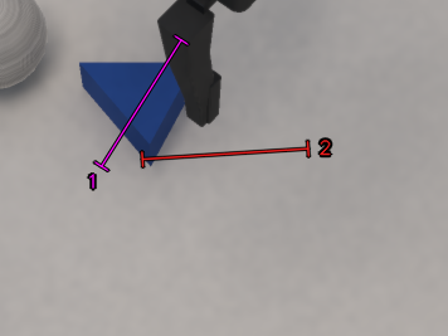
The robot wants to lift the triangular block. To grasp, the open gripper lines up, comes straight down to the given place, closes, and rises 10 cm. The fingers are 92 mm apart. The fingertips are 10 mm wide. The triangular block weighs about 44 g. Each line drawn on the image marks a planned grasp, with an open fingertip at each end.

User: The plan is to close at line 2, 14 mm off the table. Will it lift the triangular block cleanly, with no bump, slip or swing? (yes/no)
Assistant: no
